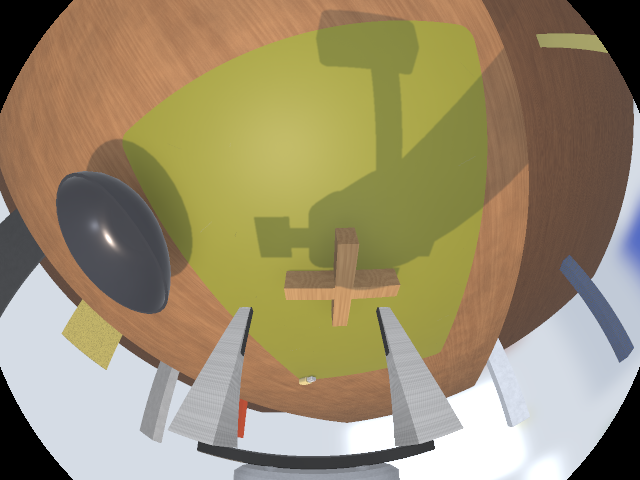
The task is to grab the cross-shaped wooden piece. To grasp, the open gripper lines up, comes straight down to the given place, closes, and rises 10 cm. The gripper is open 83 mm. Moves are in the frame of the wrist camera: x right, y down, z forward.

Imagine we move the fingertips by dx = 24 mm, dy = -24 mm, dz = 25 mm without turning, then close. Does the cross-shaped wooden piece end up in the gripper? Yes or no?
No
